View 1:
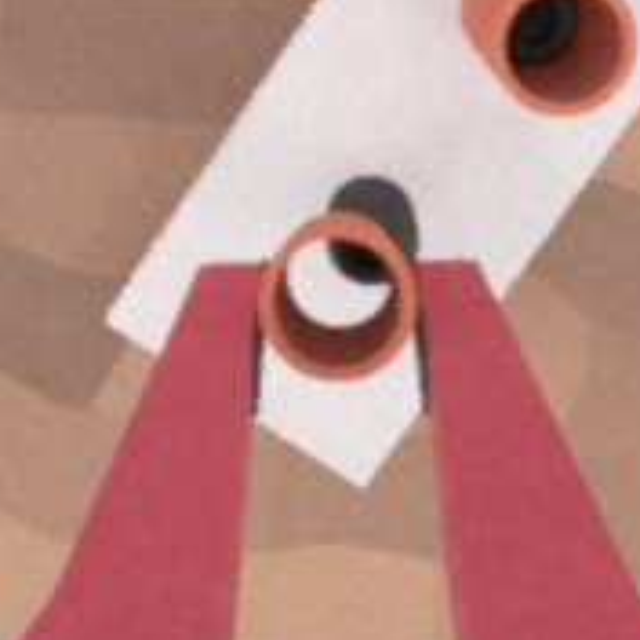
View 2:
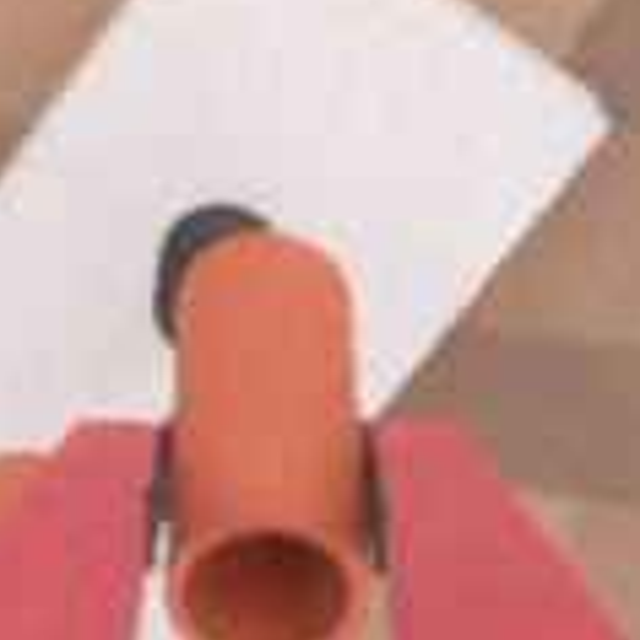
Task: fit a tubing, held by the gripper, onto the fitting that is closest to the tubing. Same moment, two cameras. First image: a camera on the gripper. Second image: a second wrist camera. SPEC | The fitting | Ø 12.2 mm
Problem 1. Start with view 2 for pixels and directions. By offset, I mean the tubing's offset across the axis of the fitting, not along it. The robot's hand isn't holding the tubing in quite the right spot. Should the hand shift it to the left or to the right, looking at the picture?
It should shift it to the left.
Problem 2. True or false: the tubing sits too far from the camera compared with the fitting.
False
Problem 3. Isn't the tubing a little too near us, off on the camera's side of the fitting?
Yes
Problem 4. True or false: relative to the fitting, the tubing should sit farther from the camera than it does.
True
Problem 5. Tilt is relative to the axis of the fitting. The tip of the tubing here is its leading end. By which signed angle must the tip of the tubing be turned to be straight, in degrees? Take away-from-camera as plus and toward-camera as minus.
+12°
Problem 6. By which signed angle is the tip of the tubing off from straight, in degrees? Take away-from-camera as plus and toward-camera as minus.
-12°
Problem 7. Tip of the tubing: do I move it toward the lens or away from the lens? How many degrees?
Away from the lens, 12°
